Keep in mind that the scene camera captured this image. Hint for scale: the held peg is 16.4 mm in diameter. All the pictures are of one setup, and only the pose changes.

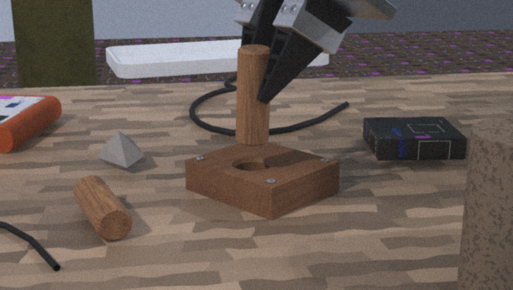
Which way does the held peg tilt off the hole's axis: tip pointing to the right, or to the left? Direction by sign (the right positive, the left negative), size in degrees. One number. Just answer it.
-2
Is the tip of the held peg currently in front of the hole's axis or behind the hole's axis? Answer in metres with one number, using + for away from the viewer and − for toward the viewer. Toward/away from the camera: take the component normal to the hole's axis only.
-0.0078
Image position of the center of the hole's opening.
[252, 164]

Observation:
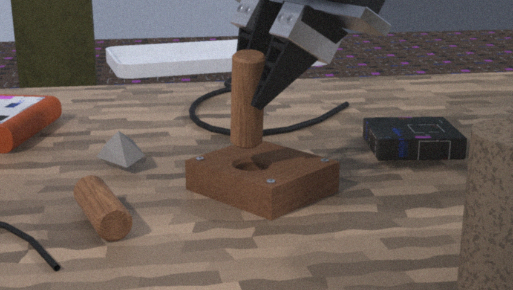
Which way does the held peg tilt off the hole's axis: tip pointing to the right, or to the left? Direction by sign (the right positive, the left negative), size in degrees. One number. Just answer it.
-2
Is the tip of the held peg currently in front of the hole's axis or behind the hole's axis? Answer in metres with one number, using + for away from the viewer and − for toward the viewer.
0.0004
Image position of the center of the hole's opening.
[252, 164]

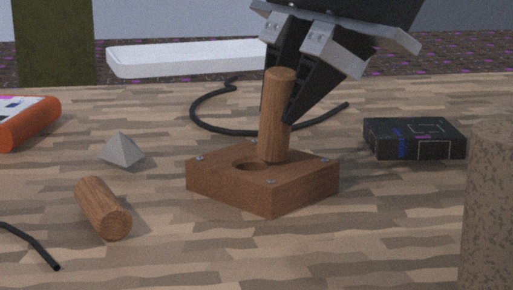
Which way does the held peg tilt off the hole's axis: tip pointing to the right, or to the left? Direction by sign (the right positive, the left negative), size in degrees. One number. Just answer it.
-6
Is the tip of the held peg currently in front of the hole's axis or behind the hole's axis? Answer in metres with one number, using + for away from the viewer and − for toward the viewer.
0.0042
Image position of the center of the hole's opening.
[252, 164]

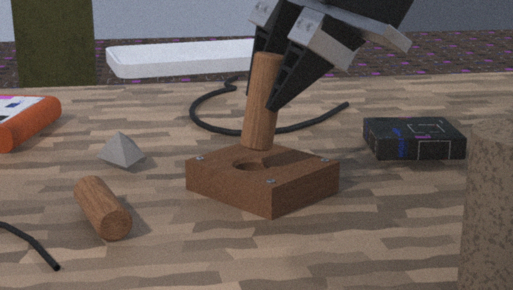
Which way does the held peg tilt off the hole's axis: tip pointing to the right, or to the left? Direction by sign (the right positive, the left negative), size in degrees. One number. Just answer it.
-9
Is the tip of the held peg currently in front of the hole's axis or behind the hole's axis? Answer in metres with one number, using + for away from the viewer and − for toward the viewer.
-0.0045
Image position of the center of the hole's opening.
[252, 164]

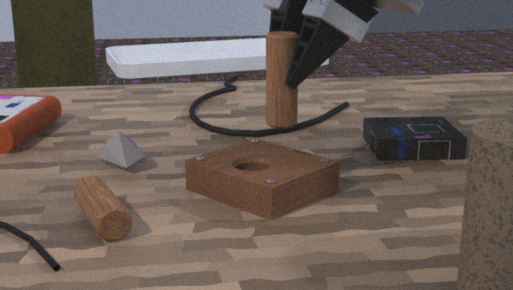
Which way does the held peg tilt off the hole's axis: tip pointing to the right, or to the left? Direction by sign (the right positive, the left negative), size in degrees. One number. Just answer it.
0
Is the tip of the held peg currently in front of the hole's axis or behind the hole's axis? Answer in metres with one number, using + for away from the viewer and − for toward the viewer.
0.0096
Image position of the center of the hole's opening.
[252, 164]

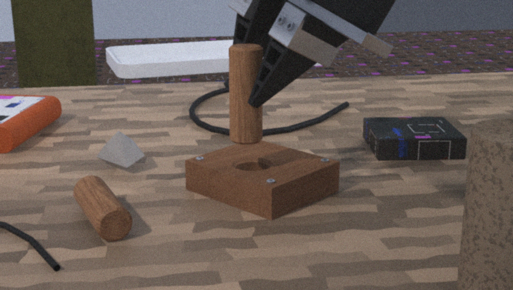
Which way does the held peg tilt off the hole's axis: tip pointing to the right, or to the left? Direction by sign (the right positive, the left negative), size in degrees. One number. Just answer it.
0
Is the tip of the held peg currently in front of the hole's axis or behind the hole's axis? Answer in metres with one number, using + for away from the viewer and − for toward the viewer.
-0.0072
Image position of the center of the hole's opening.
[252, 164]

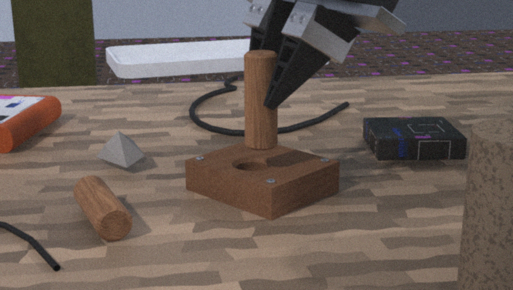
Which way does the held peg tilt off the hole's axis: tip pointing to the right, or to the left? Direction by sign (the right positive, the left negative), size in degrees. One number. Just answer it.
0
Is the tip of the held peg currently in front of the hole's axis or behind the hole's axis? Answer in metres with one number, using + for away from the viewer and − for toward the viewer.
-0.0056
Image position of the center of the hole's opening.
[252, 164]

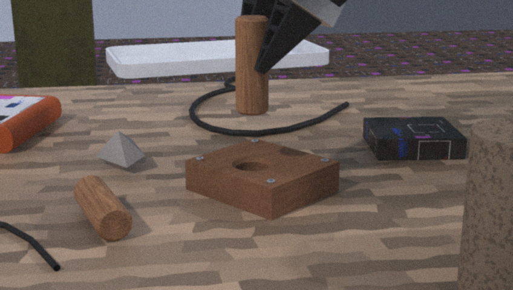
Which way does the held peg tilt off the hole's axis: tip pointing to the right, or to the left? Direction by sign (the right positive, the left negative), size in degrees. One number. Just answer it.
0
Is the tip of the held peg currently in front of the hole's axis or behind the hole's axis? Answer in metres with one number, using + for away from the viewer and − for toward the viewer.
0.0000
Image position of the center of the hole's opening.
[252, 164]
